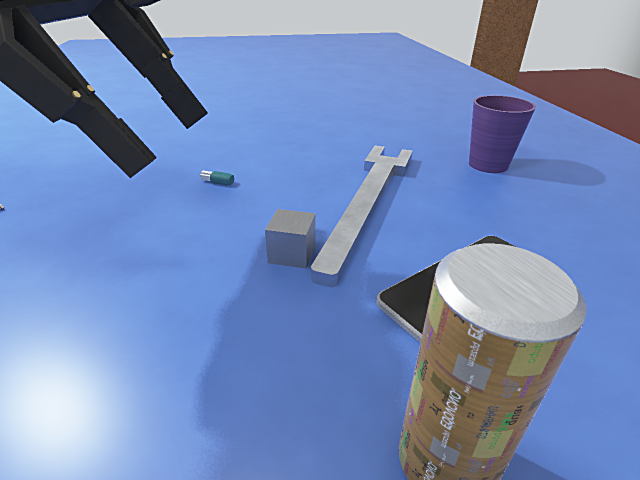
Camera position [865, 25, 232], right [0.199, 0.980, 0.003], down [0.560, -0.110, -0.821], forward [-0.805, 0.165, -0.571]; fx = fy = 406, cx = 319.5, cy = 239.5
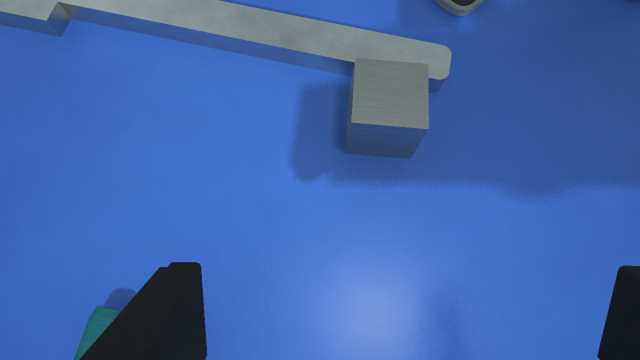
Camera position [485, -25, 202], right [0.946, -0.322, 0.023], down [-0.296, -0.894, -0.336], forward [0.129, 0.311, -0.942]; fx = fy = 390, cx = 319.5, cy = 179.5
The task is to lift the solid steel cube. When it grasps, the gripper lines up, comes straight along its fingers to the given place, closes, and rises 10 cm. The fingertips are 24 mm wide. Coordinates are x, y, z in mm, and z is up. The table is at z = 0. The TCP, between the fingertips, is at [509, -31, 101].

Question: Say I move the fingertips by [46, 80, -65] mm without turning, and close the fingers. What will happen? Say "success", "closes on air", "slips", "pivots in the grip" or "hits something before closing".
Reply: success

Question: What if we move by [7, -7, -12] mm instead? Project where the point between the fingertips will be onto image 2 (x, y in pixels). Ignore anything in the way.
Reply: [432, 330]

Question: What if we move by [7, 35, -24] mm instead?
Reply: [368, 203]

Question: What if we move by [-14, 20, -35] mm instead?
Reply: [322, 269]

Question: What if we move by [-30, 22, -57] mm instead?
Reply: [282, 283]
